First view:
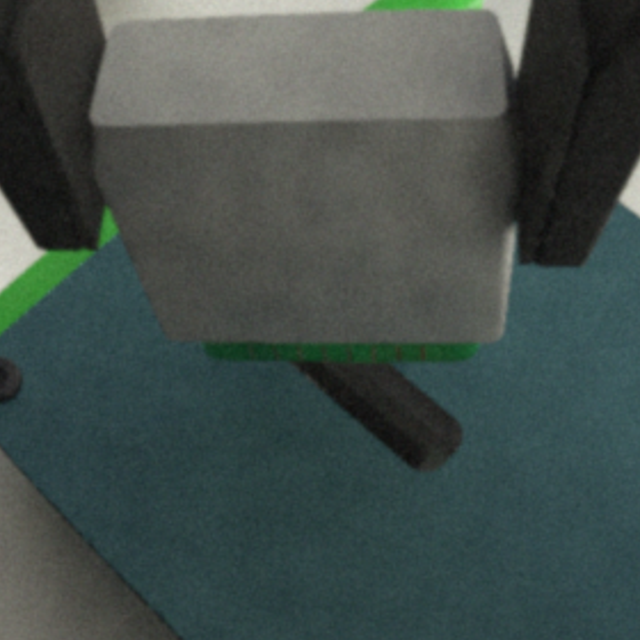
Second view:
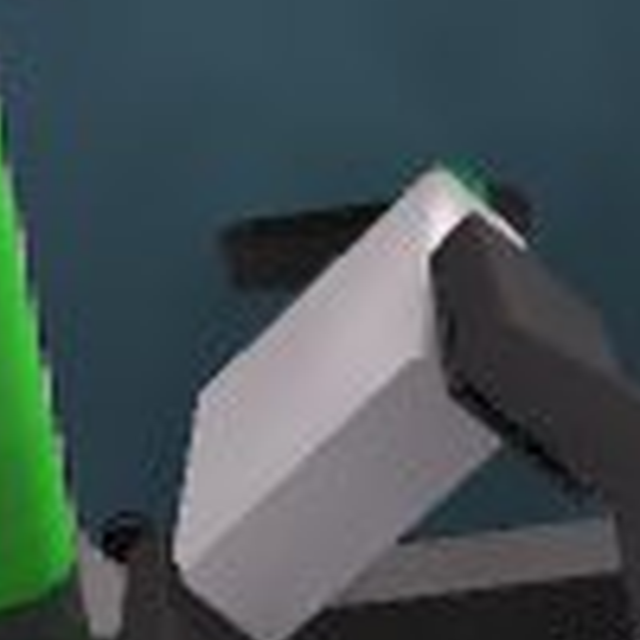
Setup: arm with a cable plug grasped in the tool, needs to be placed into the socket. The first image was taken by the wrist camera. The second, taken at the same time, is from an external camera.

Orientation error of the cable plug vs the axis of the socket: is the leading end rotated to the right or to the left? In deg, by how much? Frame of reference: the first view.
right, 4°

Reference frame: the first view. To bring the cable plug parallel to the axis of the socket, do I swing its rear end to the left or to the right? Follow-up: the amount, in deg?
right, 4°

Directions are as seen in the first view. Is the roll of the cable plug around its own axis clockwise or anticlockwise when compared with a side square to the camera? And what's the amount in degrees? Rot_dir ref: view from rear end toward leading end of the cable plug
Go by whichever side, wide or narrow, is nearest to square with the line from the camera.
clockwise, 10°

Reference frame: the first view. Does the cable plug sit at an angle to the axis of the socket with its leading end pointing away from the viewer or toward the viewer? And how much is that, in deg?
toward, 3°

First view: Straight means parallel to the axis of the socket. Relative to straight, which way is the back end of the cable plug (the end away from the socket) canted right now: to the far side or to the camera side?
Far side

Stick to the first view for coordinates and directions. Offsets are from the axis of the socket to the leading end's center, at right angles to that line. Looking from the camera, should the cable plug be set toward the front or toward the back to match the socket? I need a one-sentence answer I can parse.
It should be set toward the front.

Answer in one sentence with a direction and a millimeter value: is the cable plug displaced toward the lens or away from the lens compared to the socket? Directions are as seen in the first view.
It is displaced 1.0 mm away from the lens.

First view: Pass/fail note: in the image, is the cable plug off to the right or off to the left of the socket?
Off to the left

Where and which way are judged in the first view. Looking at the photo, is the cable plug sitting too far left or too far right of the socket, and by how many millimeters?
Too far left, 1.1 mm

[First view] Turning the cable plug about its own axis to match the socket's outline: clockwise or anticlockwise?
clockwise

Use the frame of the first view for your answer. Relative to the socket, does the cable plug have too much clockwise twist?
No.
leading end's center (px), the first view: x=340, y=333
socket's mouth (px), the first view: x=349, y=371
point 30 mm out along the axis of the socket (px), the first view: x=349, y=246
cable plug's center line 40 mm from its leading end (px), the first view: x=302, y=97
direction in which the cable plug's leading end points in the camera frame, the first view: [0.14, 0.57, 0.81]
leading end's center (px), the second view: x=364, y=279
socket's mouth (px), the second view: x=374, y=239
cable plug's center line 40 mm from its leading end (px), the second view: x=345, y=483
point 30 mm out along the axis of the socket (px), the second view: x=390, y=378
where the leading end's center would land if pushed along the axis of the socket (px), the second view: x=360, y=241
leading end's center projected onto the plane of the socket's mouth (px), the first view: x=340, y=364

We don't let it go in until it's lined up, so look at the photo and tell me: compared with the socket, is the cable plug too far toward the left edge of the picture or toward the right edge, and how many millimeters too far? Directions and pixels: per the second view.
Toward the left edge, 1.5 mm

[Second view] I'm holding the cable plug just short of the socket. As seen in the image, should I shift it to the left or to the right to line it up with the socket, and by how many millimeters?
To the right, 1.5 mm
